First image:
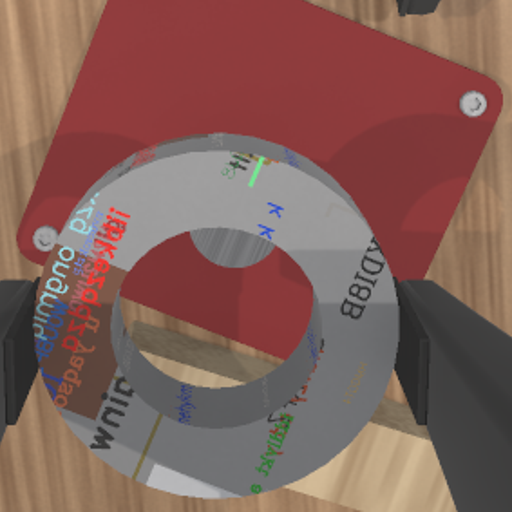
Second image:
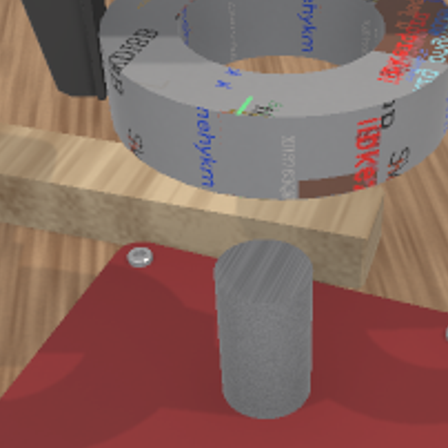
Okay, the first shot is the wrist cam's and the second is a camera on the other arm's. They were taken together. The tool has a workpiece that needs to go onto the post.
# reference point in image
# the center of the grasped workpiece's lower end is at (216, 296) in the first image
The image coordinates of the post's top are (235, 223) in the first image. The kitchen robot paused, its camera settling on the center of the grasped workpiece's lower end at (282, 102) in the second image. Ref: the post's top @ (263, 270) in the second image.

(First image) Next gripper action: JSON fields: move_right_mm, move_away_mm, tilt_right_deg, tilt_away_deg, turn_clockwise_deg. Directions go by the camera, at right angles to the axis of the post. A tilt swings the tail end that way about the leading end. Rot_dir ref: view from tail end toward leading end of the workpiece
{"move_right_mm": 3.0, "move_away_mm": -1.8, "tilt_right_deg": 0, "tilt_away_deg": 0, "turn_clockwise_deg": 0}
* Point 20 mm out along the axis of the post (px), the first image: (238, 265)
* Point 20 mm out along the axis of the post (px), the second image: (260, 153)
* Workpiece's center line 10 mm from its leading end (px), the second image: (281, 28)
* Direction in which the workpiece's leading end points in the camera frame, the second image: [-0.03, 0.72, 0.69]
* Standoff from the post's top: 26.5 mm
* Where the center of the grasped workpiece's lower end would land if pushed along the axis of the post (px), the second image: (283, 261)
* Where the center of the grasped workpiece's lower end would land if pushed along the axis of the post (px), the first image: (216, 235)
